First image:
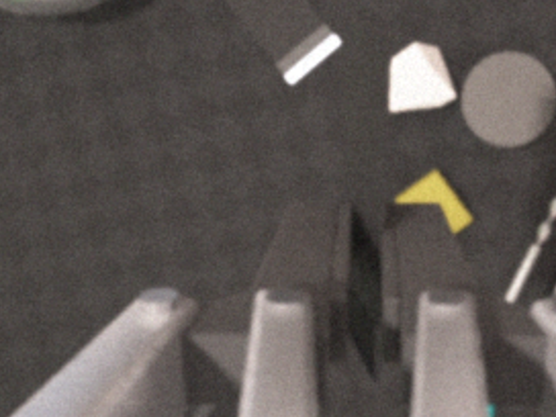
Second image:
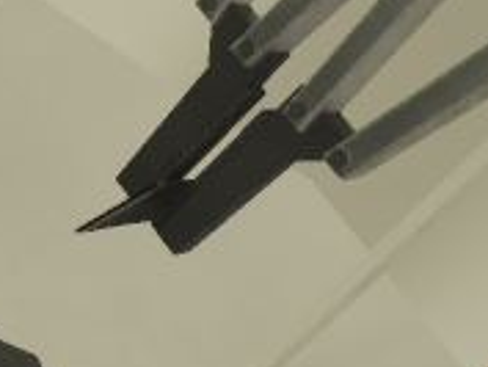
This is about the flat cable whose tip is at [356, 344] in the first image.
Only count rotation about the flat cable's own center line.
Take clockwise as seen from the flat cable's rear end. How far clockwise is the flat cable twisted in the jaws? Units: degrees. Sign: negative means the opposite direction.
-15

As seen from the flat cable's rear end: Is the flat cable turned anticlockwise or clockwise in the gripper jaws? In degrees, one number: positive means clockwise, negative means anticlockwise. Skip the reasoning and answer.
-15

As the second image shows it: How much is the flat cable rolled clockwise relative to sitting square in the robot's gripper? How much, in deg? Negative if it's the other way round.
15

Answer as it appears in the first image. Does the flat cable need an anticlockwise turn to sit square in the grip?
no
